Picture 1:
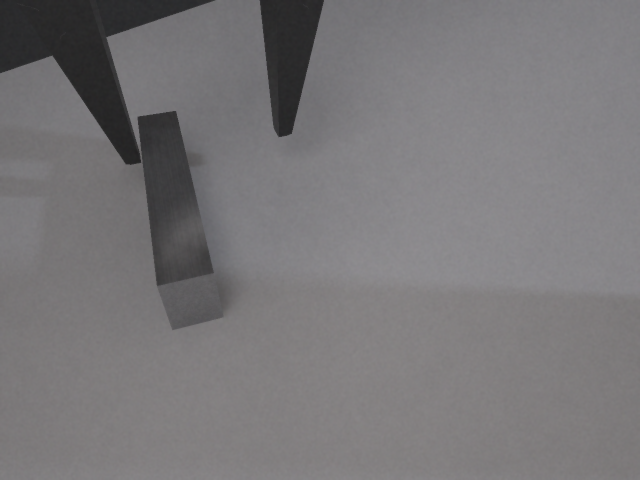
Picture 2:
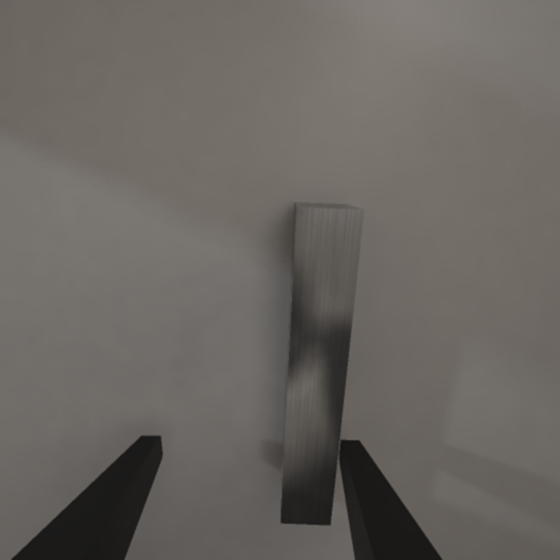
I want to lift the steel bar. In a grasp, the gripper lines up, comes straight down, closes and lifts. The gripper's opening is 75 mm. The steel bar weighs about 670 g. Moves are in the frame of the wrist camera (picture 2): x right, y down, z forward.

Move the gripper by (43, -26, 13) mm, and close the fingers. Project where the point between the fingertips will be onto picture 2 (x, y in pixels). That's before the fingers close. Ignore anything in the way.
(346, 375)

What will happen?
It's held firmly, and lifts cleanly.

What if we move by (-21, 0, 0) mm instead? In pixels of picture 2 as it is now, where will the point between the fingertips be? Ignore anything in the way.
(201, 447)
